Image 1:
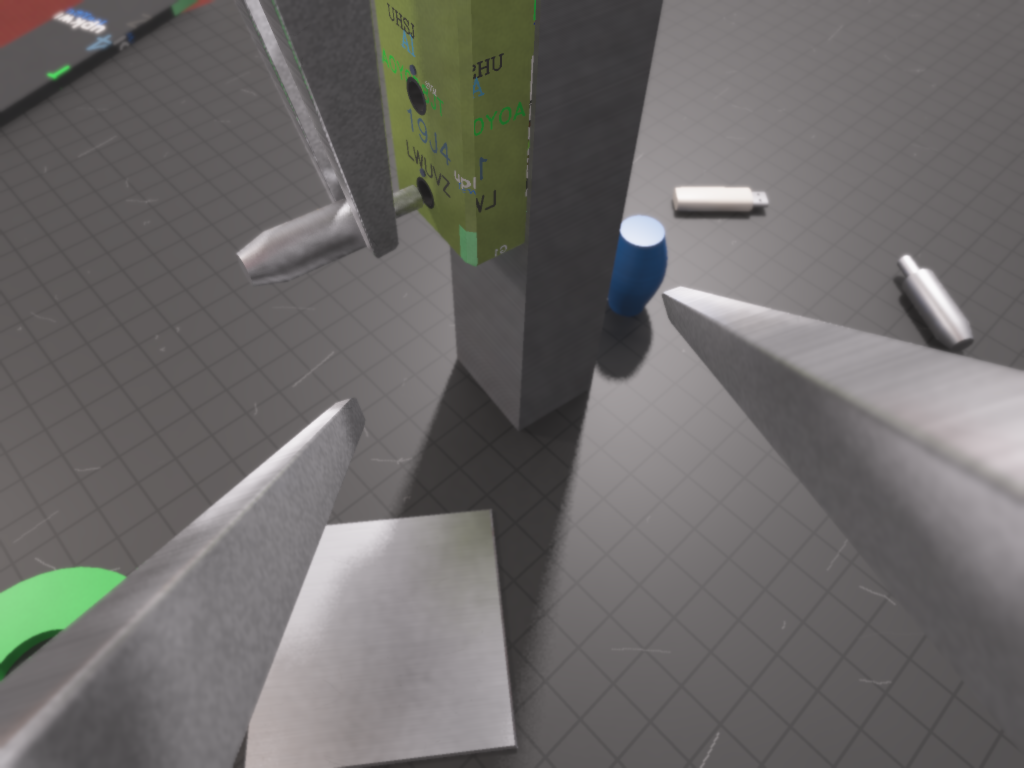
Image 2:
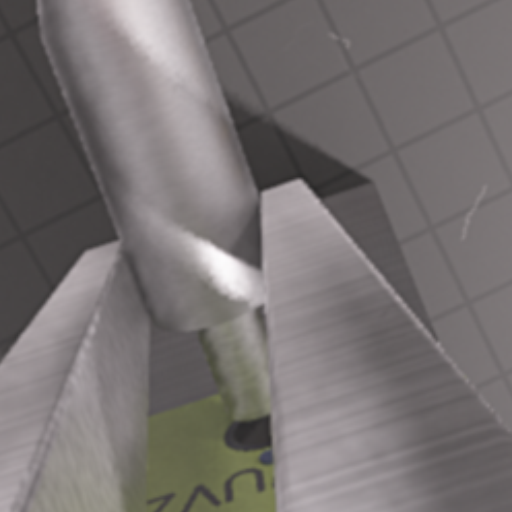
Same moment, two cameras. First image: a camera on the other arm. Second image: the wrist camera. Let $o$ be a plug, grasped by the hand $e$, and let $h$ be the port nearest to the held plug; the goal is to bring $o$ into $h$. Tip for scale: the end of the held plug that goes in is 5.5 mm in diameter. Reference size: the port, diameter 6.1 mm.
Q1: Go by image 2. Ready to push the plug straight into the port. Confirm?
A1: Yes. It's lined up and straight, so slide it straight in.
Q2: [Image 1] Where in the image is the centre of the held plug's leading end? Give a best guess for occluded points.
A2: [419, 195]
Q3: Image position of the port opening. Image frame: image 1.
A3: [425, 192]
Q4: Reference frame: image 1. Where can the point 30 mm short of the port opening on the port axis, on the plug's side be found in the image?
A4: [307, 243]
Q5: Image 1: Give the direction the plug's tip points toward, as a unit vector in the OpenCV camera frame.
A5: [0.81, -0.46, 0.36]
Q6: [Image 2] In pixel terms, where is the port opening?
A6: [267, 425]
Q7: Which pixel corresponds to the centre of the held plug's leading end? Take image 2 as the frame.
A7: [261, 410]
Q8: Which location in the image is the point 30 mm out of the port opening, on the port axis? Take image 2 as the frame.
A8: [145, 98]
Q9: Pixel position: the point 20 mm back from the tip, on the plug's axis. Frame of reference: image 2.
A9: [181, 196]
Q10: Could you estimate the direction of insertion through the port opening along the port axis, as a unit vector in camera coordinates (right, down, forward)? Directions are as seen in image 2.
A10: [0.33, 0.87, 0.36]
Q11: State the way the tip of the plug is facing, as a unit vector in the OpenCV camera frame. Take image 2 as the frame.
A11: [0.33, 0.87, 0.36]
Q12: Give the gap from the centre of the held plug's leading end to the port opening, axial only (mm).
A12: 1.5 mm
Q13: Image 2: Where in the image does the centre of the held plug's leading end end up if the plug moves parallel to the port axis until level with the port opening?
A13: [267, 426]
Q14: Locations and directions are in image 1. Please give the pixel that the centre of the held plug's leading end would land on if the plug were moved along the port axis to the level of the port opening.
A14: [425, 192]
